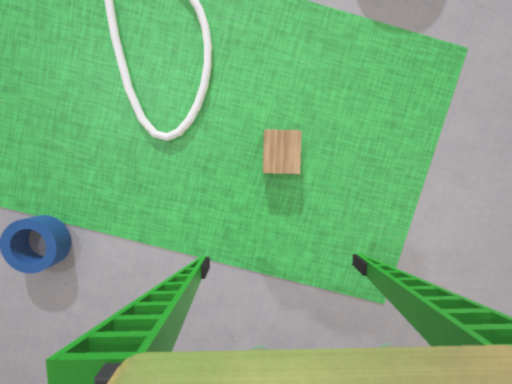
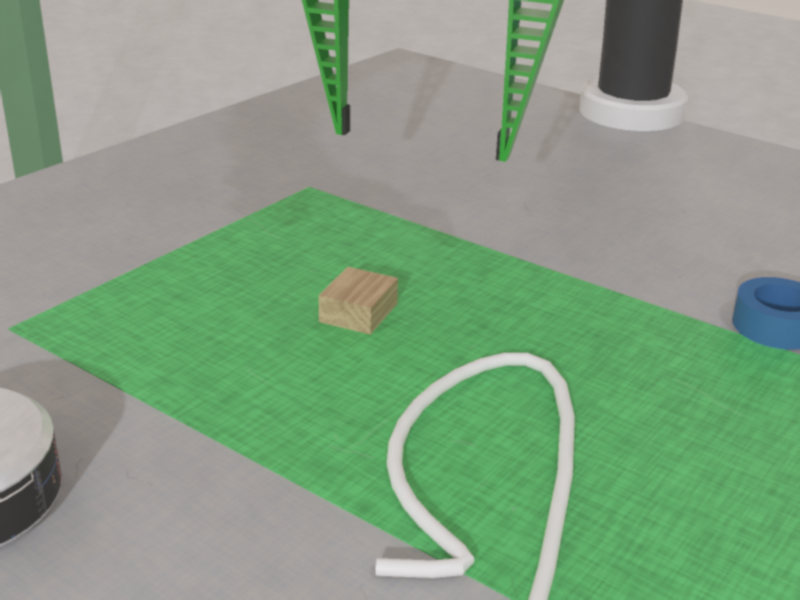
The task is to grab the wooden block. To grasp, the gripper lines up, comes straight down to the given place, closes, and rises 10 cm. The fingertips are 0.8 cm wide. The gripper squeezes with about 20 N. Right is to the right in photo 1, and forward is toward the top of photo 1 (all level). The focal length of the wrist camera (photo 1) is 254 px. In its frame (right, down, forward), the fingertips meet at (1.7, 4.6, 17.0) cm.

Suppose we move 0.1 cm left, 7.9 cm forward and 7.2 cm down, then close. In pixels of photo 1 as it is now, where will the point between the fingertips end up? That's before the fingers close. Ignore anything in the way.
(271, 149)

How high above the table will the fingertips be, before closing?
0.4 cm

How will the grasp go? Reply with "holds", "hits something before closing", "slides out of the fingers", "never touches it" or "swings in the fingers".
holds

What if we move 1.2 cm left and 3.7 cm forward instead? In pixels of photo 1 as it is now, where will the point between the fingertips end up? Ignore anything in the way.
(263, 206)

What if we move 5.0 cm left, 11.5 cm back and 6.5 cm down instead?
(220, 351)

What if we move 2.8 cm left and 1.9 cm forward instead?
(239, 232)

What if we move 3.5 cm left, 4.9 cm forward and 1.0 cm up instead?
(225, 189)

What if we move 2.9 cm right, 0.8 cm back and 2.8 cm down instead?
(314, 257)

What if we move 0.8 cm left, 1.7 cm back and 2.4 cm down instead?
(267, 271)

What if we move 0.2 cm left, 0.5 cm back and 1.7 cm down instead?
(275, 259)

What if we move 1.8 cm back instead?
(280, 286)
